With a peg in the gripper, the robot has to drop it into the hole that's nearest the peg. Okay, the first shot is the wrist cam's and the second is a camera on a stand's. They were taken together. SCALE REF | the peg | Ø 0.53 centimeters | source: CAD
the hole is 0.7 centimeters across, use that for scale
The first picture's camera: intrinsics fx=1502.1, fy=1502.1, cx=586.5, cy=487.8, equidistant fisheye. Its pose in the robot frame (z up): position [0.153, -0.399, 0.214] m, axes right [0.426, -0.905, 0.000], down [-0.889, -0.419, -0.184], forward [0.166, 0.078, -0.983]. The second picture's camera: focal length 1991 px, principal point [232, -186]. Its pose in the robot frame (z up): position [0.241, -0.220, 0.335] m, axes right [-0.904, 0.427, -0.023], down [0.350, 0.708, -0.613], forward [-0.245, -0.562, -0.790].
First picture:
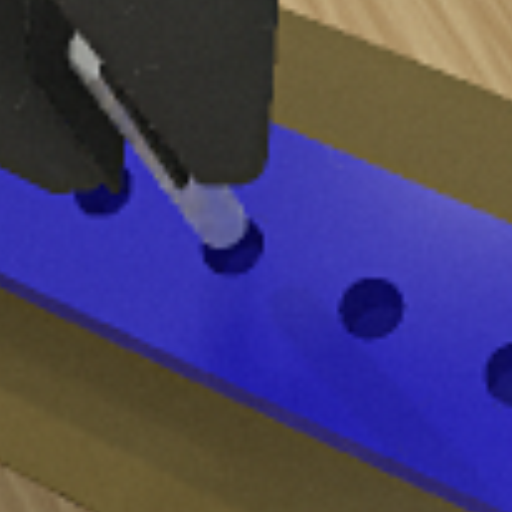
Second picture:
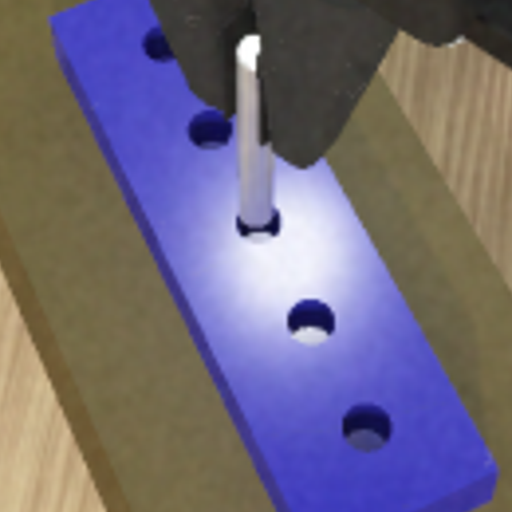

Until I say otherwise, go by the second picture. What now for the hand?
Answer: It's lined up and straight, so push it straight in.
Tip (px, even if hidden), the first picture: [223, 225]
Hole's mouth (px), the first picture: [232, 245]
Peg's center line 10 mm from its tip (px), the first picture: [200, 192]
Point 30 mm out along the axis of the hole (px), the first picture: [159, 134]
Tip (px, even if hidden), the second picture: [255, 212]
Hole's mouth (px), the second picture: [258, 222]
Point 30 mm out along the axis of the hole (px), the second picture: [256, 123]
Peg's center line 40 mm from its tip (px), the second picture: [256, 67]
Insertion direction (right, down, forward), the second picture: [0.02, 0.61, 0.79]
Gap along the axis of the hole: 5 mm
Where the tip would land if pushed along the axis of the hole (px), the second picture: [256, 226]
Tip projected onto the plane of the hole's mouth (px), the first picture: [232, 240]
